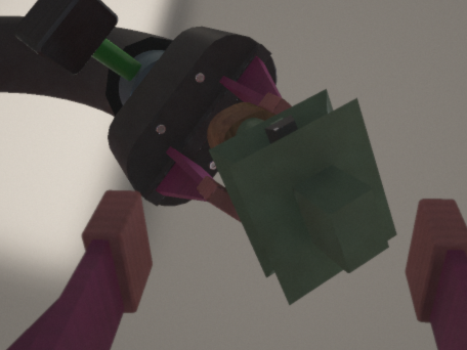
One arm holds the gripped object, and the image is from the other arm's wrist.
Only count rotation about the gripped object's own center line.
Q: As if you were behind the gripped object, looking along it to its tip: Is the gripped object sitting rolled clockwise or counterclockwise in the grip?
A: Counterclockwise
